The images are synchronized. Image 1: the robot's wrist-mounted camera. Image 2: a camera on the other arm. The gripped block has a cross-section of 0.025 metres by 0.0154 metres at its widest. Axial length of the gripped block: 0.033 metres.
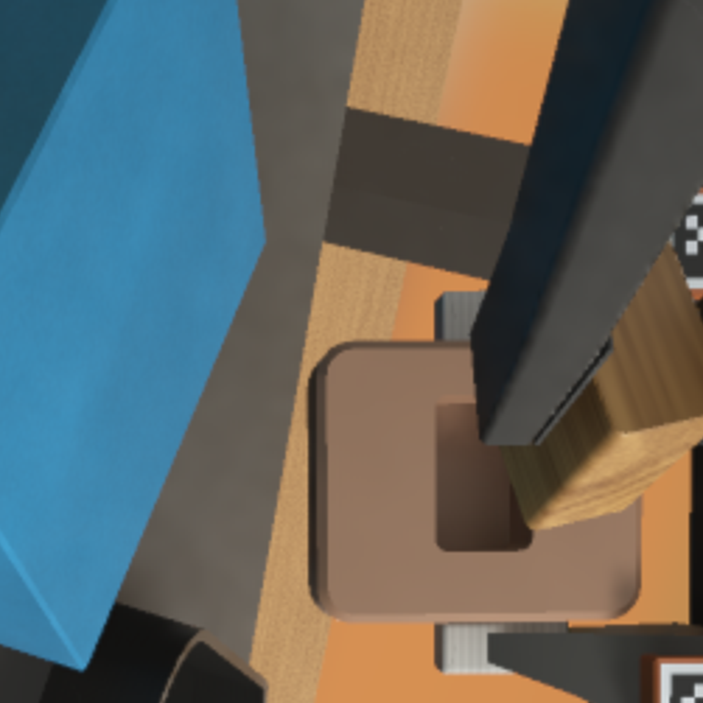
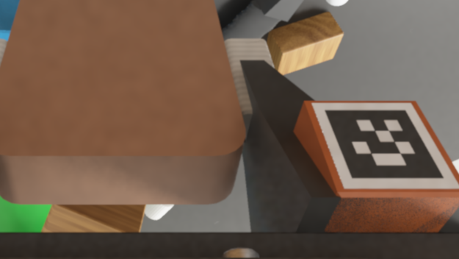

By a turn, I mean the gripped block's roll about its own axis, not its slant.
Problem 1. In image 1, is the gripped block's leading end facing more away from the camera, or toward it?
away
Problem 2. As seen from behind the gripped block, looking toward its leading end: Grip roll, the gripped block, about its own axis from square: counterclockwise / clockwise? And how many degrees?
13° counterclockwise
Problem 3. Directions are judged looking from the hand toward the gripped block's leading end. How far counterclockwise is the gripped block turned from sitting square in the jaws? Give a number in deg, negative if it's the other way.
13
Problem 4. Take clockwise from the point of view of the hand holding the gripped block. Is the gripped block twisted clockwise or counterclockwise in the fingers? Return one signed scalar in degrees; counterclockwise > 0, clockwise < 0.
13
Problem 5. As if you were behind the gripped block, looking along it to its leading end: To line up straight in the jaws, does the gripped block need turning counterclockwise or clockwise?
clockwise
